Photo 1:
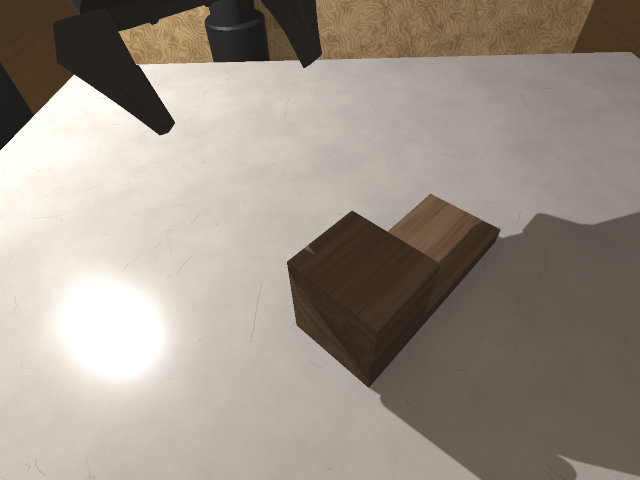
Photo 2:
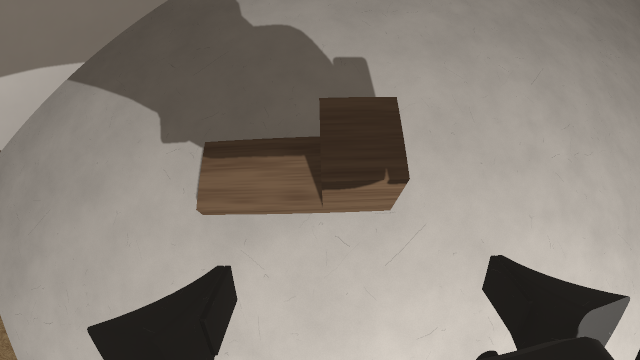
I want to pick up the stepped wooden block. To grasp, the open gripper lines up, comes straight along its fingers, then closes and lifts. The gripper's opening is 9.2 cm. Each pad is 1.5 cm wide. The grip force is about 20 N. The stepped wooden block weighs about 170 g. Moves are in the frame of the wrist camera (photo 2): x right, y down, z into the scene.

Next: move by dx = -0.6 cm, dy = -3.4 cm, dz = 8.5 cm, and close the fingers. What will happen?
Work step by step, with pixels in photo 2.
Open fingertips: (260, 184) and (411, 181)
Their height above the table: 5.8 cm
Way in: clear.
The fingers overlap it by 0.7 cm from their tips.
Width at the pads: 5.1 cm
Once gripped, the pads press on it head-on.
Weight: about 170 g
Center of mass: (327, 163)
The pads can hold that.
Answer: It's held firmly, and lifts cleanly.

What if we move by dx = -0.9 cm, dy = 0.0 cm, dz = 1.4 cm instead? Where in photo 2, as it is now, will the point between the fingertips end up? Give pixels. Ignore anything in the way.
(336, 271)
